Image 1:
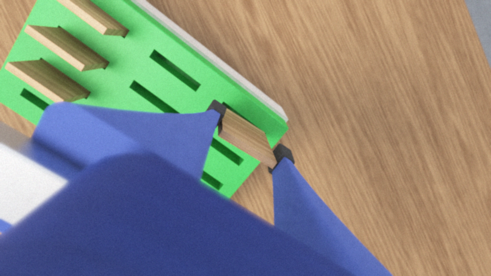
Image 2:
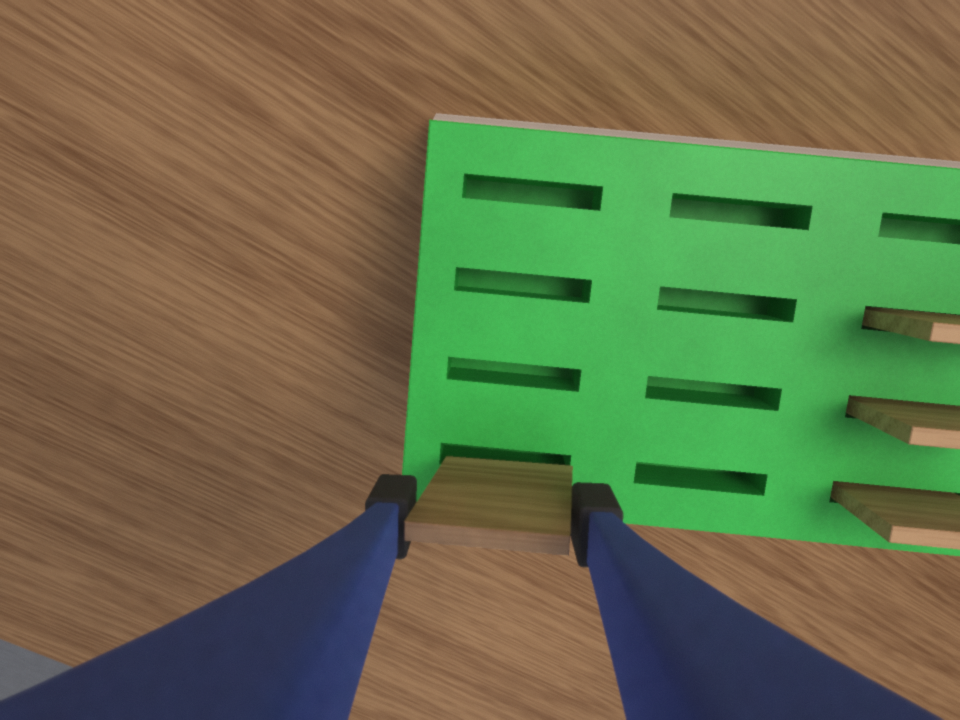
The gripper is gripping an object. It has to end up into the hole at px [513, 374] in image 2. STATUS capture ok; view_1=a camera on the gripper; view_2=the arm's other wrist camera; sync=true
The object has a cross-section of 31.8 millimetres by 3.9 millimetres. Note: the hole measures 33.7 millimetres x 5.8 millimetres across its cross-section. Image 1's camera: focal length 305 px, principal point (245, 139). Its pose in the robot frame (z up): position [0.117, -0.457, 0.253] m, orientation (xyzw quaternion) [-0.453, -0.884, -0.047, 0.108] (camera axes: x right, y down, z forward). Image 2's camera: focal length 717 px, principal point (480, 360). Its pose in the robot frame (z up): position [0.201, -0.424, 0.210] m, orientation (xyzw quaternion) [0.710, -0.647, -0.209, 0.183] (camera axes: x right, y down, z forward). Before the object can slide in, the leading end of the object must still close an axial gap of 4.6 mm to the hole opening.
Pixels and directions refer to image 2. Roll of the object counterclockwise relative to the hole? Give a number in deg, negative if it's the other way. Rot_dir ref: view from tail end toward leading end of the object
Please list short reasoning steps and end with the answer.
Across its leading end, its midline runs from (446, 463) to (572, 473)
Matched to the hole, that would run from (446, 460) to (572, 476)
So it's rolled about 3° counterclockwise
So: 3
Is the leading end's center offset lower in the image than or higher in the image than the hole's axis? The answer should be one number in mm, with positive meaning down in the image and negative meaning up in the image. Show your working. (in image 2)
Leading end at (508, 468), hole at (513, 374)
Gap along the axis ≈ 4.6 mm
Pushed straight in, it lands at (508, 462)
Its miss has a component of 88.4 px down in the image
Scale that way ≈ 3.82 px/mm
Offset = 88.4 / 3.82 = 23.1 mm
So: 23.1
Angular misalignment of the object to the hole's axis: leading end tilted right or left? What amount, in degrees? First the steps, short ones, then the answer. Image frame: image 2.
Leading end at (508, 468)
30 mm back along its center line: (494, 511)
If it were straight, that would be at (510, 513)
The difference has a component of 16.0 px left
At about 4.77 px/mm, that's 16.0 / 4.77 = 3.4 mm
Its tail end leans asin(3.4 / 30) = 7° that way, so its leading end points right
So: 7° right
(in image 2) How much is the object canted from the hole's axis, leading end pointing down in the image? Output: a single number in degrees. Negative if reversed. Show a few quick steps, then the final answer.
Leading end at (508, 468)
30 mm back along its center line: (494, 511)
If it were straight, that would be at (510, 513)
The difference has a component of 1.7 px up in the image
At about 4.53 px/mm, that's 1.7 / 4.53 = 0.4 mm
Its tail end leans asin(0.4 / 30) = 1° that way, so its leading end points down in the image
So: 1
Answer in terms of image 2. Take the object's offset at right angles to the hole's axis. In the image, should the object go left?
No
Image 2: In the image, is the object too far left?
Yes
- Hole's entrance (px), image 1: (220, 148)
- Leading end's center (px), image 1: (241, 121)
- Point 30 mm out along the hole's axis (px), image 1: (216, 165)
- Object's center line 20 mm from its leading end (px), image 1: (244, 132)
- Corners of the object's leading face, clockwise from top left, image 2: (446, 456), (572, 465), (572, 480), (446, 471)
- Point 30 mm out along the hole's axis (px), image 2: (516, 400)
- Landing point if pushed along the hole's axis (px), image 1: (241, 119)
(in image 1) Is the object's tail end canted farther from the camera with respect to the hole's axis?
Yes
